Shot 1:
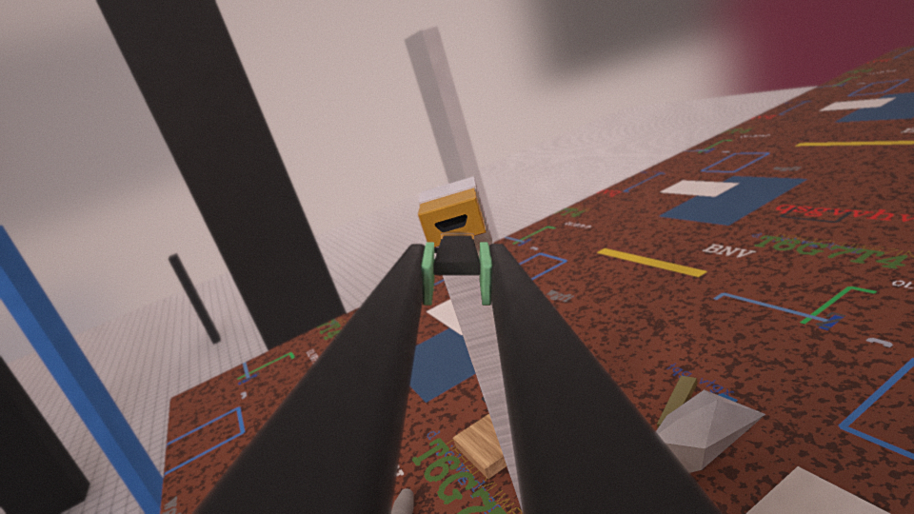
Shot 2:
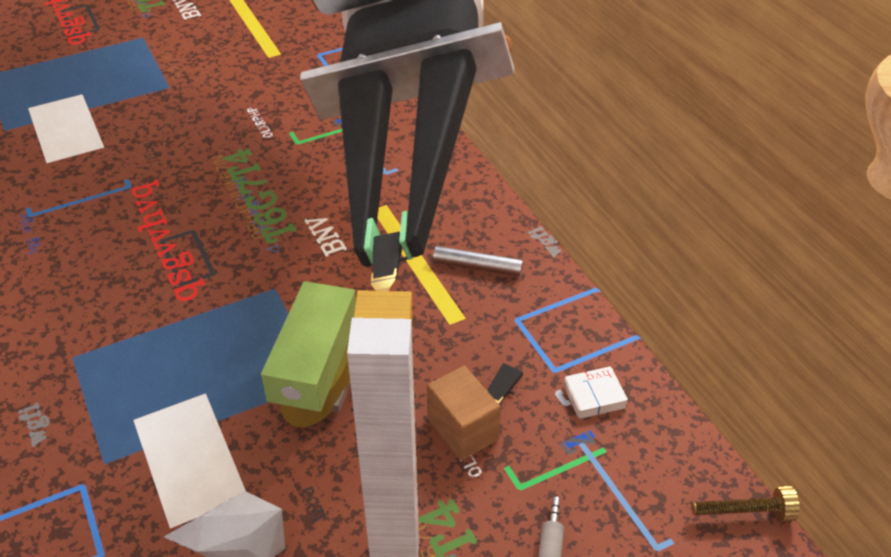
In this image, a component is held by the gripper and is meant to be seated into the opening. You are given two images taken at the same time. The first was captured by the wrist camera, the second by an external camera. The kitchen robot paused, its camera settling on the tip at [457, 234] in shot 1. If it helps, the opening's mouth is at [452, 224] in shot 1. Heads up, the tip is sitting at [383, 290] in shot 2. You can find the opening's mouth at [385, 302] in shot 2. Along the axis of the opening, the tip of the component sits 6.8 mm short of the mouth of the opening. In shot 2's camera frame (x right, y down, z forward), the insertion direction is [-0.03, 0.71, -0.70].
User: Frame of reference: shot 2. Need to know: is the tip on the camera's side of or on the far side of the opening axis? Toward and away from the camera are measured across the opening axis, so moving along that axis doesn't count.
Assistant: far side
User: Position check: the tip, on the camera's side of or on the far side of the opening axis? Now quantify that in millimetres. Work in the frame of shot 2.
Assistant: far side, 1.5 mm
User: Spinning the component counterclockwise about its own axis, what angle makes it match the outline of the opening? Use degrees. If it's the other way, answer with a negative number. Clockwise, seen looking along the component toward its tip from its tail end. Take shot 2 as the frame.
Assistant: 17
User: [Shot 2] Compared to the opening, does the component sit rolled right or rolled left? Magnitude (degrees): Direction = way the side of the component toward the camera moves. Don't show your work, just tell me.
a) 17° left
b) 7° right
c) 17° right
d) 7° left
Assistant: a
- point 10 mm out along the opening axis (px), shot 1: [451, 234]
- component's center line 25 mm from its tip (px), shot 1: [457, 266]
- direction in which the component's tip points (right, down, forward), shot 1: [0.01, -0.35, 0.94]
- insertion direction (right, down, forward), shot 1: [0.00, -0.34, 0.94]
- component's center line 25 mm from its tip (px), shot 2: [388, 239]
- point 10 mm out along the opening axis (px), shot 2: [387, 280]
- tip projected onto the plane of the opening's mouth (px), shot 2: [381, 304]
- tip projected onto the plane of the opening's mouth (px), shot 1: [457, 227]
